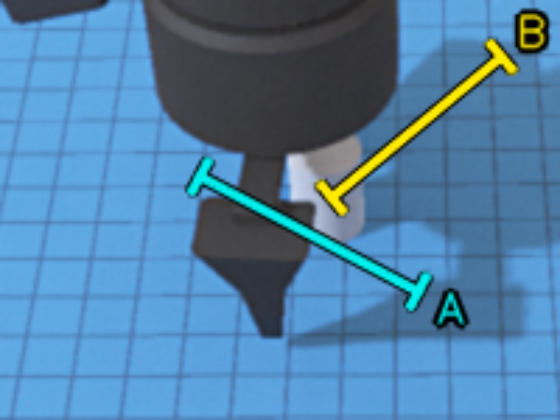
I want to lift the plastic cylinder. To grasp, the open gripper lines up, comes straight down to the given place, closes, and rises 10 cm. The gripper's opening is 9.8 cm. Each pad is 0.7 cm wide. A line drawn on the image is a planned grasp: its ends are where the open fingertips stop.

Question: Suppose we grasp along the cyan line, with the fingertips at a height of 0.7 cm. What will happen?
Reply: It slips out as the fingers close.
